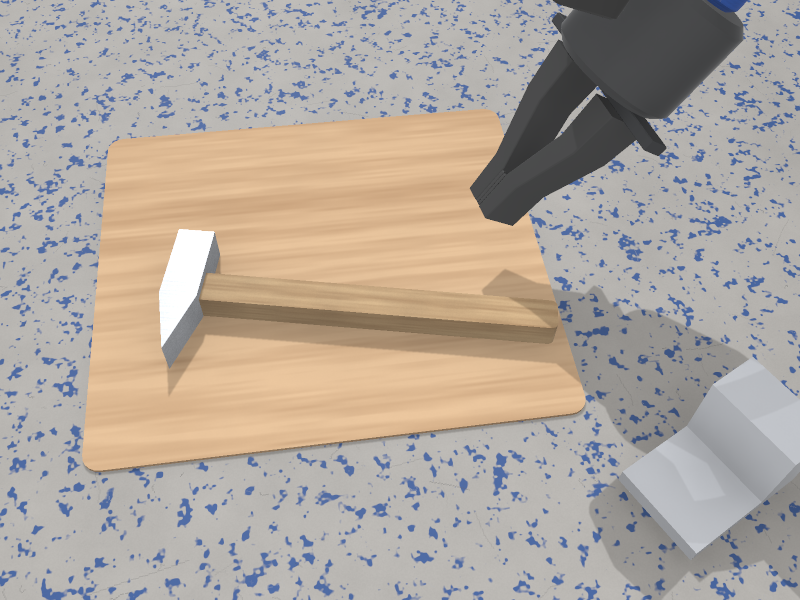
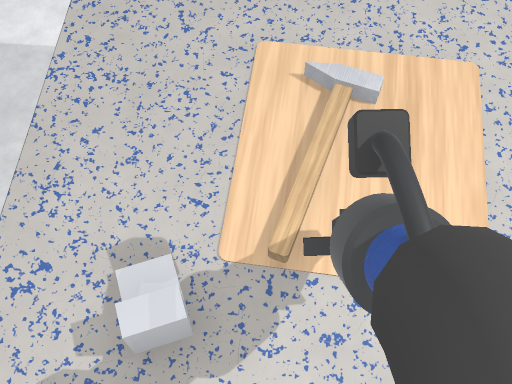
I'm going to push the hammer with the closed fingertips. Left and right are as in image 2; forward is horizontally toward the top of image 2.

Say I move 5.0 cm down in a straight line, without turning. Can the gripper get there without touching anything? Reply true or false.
false
